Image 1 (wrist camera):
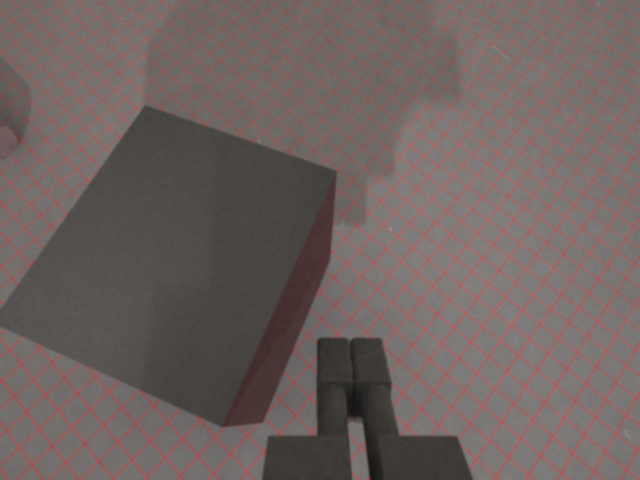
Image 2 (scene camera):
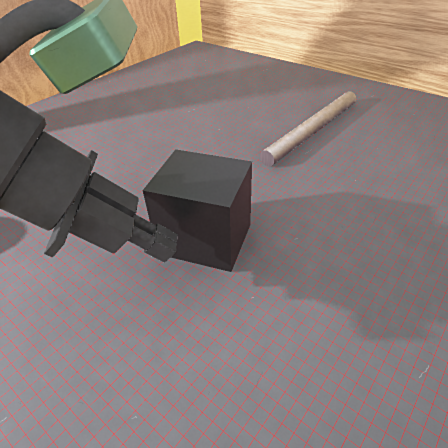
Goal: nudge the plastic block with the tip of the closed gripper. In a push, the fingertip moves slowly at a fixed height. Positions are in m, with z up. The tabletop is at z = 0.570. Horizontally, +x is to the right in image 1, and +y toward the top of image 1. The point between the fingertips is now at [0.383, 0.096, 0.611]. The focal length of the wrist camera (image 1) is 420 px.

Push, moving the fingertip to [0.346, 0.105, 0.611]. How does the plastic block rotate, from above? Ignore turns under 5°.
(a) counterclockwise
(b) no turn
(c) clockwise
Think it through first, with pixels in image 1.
The push goes from [349, 357] to [237, 330].
In image 1, it goes mostly left.
The center of mass is at [210, 282].
The push's line passes below the center of mass.
Pushing left, below the center of mass, turns it clockwise.
Answer: c
